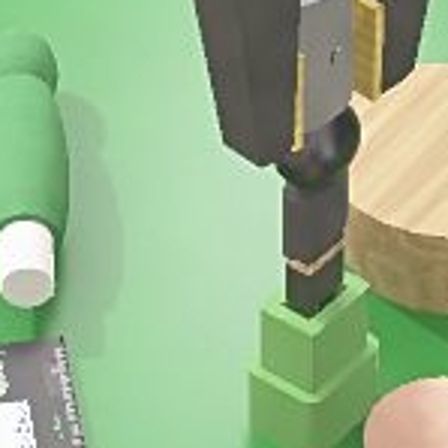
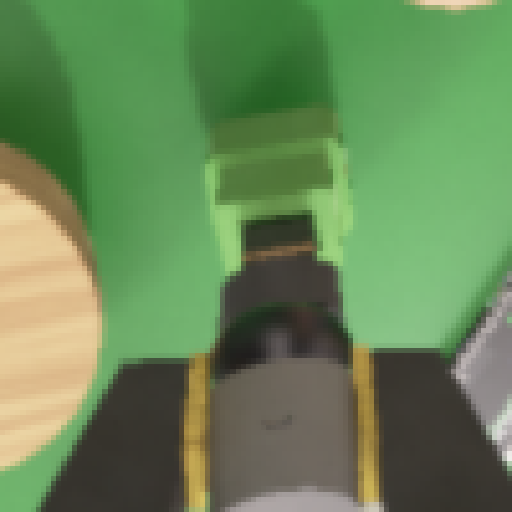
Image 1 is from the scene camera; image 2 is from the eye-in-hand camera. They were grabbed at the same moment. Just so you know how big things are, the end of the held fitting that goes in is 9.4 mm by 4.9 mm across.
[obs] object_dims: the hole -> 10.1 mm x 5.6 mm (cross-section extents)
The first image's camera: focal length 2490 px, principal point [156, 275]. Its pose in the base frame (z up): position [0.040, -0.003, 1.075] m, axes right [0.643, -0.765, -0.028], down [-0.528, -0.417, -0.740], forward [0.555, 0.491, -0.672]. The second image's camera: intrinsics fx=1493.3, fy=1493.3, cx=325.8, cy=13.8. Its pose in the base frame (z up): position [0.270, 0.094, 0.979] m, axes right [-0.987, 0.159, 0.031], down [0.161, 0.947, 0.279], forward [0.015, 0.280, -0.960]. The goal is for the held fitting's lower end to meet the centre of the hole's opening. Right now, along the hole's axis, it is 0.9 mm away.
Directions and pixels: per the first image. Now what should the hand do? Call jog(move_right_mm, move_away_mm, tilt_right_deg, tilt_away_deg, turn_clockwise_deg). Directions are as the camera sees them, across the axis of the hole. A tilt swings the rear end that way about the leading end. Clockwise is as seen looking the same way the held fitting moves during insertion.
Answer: jog(0.0, 0.0, 0, 0, 0)

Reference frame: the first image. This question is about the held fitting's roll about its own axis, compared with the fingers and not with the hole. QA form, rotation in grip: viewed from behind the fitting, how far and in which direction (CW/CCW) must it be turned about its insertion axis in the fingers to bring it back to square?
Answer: 7.2° CW

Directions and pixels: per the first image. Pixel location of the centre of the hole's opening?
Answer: [314, 295]

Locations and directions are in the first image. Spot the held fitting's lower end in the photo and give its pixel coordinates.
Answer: [314, 291]

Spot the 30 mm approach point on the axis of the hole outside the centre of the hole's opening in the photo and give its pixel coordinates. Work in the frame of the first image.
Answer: [317, 154]

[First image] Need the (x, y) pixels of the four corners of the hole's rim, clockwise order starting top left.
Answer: [282, 304], [319, 272], [346, 286], [309, 319]

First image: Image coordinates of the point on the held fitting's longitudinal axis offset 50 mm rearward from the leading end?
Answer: [318, 48]

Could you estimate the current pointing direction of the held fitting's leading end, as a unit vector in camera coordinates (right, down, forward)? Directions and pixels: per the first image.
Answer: [0.03, 0.74, 0.68]

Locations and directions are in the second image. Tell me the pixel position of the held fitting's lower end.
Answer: [279, 239]

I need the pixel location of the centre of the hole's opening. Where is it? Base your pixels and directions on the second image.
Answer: [279, 236]

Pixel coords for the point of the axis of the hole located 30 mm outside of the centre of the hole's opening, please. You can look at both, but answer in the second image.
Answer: [279, 346]

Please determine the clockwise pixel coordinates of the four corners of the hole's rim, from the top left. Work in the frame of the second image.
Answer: [238, 223], [313, 211], [319, 249], [246, 261]

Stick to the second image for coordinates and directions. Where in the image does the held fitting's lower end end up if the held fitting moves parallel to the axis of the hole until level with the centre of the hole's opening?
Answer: [279, 236]

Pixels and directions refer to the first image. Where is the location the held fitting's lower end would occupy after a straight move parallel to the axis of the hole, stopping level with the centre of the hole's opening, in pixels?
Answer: [314, 295]
